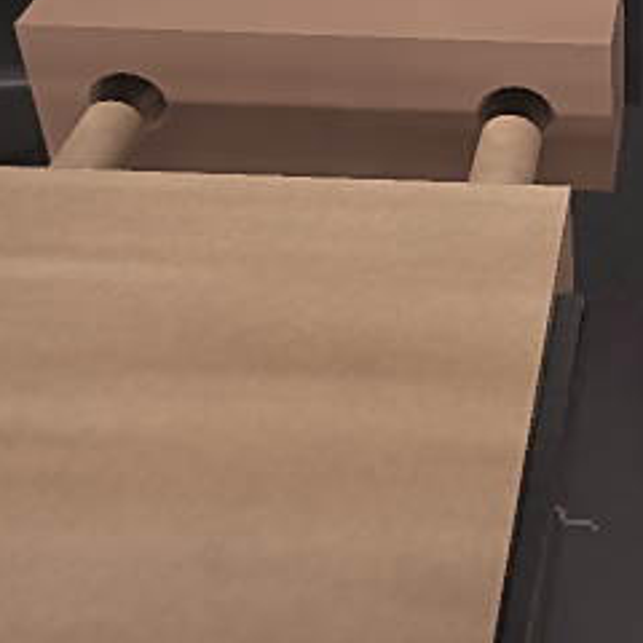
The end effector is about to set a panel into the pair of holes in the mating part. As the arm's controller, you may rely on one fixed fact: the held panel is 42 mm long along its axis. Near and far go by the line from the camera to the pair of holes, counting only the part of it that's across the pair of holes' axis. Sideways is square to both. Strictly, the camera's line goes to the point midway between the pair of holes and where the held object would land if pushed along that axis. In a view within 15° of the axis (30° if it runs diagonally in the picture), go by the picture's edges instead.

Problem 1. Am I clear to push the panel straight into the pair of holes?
Yes. It's lined up and straight, so guide it straight in.
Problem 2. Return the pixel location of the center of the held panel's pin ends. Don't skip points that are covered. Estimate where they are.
(315, 125)
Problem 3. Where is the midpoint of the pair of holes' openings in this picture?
(322, 110)
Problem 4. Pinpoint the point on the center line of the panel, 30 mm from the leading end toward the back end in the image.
(148, 504)
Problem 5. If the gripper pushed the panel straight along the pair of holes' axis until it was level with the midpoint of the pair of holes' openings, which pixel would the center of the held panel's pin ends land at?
(322, 110)
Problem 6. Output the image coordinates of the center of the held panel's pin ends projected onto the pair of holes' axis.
(315, 125)
